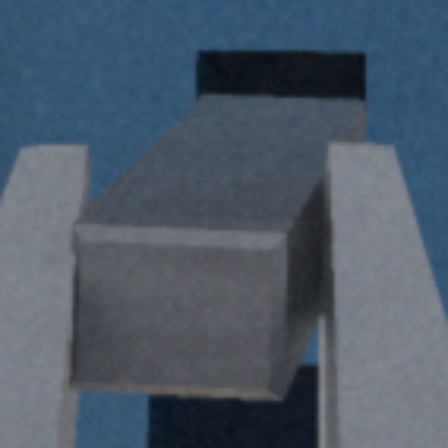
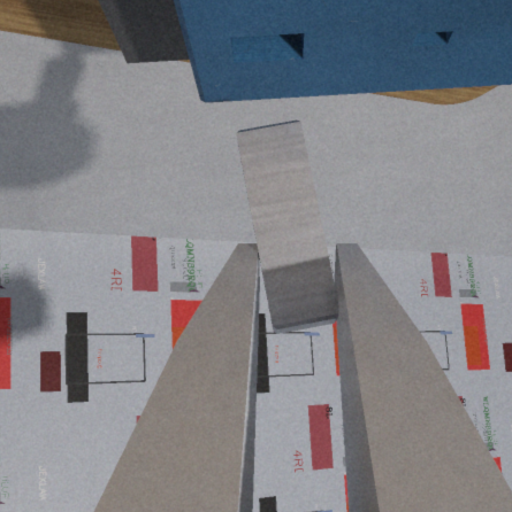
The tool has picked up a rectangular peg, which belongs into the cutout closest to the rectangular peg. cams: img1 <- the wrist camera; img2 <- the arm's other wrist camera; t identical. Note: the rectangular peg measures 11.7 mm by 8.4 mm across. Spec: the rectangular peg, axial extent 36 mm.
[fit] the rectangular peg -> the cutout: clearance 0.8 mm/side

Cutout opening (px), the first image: (280, 117)
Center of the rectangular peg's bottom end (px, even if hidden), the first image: (284, 157)
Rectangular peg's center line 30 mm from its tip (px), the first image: (198, 279)
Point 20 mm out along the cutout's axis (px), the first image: (269, 176)
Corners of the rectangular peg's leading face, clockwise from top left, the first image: (213, 102), (358, 108), (356, 213), (209, 207)
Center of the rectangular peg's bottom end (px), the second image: (268, 132)
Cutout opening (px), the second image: (267, 48)
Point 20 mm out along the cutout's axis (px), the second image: (274, 150)
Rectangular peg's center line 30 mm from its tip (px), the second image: (299, 290)
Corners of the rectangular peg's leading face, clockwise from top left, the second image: (239, 130), (296, 120), (295, 134), (241, 144)
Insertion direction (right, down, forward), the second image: [-0.06, -0.98, 0.18]
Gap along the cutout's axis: 16 mm
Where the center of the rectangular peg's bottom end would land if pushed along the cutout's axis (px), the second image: (263, 50)
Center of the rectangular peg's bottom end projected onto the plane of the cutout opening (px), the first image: (291, 111)

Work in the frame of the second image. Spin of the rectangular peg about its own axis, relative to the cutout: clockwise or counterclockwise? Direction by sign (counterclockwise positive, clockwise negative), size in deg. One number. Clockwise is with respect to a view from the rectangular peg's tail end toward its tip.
0

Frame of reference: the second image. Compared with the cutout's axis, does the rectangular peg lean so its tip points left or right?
Left

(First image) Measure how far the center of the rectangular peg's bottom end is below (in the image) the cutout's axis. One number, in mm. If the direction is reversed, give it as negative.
0
